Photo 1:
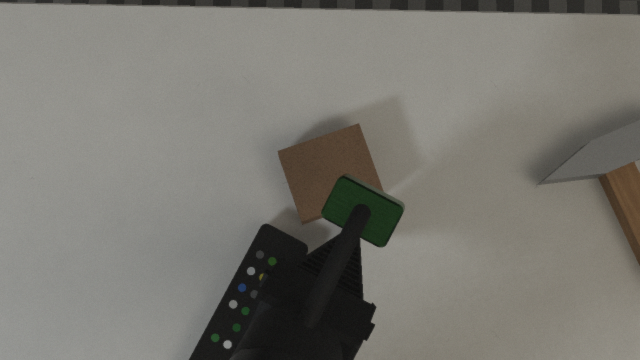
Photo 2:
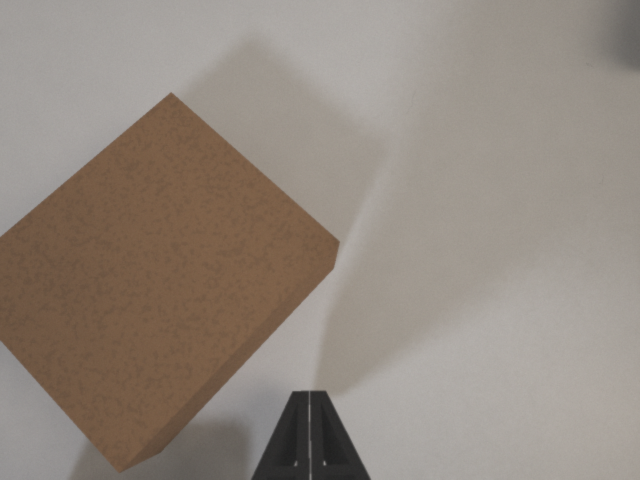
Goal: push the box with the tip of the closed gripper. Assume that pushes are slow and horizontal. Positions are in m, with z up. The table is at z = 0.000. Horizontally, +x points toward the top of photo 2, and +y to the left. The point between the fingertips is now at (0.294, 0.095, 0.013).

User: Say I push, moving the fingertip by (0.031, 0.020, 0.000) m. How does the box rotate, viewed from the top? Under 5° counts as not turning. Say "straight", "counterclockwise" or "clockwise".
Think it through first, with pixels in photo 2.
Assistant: The push goes from (309, 414) to (241, 302).
In photo 2, it goes mostly up.
The center of mass is at (165, 274). Projected to the push's height, it's at (169, 276).
The push's line passes right of the center of mass.
Pushing up, right of the center of mass, turns it counterclockwise.
Answer: counterclockwise
